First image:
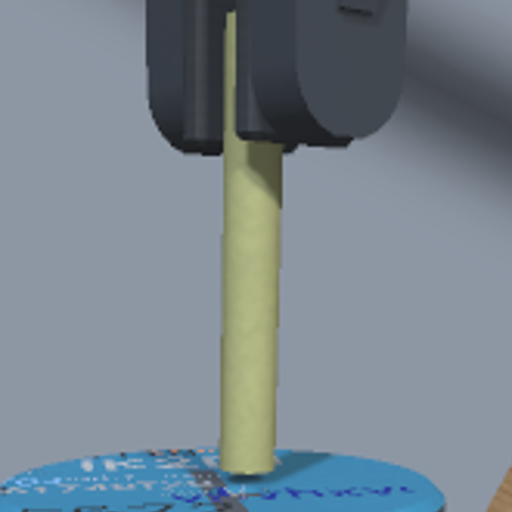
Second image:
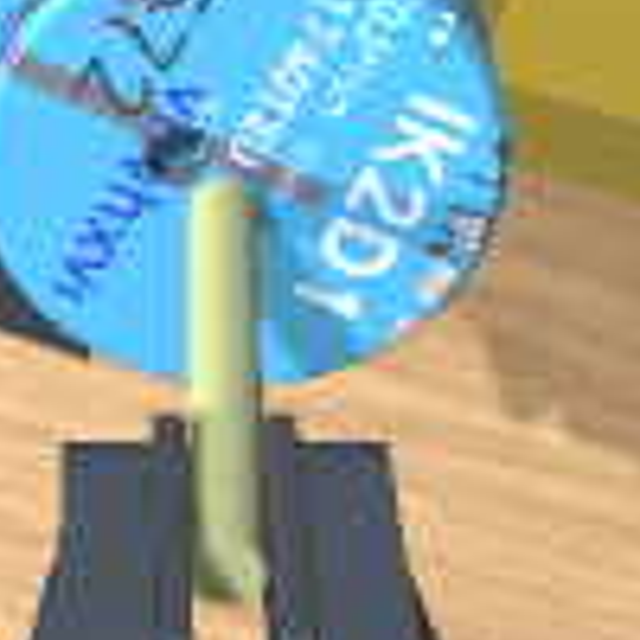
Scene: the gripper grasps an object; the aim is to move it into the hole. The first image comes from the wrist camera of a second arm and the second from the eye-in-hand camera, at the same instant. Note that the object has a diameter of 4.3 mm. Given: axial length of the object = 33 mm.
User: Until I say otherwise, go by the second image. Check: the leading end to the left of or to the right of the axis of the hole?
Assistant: right
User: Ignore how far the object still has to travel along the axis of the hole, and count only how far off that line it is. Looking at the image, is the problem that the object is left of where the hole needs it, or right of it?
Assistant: It's right of it.
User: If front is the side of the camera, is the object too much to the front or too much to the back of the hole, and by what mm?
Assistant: Too much to the back, 2.9 mm.
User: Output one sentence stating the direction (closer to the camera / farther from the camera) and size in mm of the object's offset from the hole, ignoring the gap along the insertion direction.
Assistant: The object is 2.9 mm farther from the camera.
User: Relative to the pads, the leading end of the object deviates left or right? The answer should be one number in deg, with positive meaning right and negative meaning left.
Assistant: 2
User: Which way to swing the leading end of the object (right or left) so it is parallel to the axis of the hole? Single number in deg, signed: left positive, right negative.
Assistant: 2
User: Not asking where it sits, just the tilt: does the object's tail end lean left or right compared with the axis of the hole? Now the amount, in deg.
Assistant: left, 2°
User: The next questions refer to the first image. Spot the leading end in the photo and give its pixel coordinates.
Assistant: [246, 467]
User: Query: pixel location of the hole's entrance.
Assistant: [239, 491]
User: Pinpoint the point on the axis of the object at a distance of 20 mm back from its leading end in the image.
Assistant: [252, 202]
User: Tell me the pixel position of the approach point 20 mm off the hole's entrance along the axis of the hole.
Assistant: [237, 216]
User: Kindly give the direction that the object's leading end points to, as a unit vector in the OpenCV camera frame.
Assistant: [-0.02, 0.97, 0.23]
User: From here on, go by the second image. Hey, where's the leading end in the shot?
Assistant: [223, 205]
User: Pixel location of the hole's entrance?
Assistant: [180, 159]
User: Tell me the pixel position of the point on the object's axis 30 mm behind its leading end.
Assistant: [225, 535]
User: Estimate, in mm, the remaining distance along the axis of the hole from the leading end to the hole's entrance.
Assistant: 1.1 mm
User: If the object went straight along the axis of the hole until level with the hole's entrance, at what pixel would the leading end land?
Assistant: [222, 195]
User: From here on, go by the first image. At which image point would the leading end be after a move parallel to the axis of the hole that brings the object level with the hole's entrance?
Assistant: [247, 481]
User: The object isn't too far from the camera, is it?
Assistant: Yes, it is.
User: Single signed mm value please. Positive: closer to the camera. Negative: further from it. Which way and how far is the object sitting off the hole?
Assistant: -3.9
